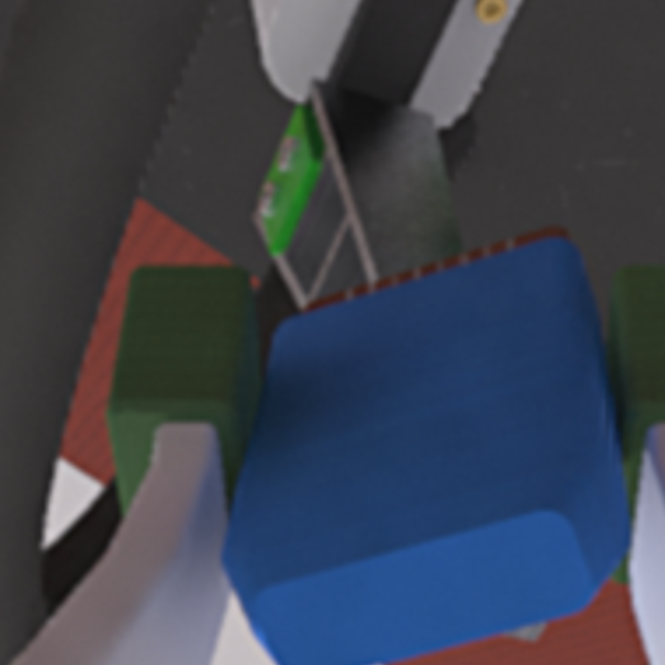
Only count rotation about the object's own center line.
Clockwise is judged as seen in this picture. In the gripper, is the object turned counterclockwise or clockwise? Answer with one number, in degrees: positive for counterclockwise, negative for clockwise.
19

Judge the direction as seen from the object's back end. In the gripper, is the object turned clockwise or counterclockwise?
counterclockwise

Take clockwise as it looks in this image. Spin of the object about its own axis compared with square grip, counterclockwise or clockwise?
counterclockwise
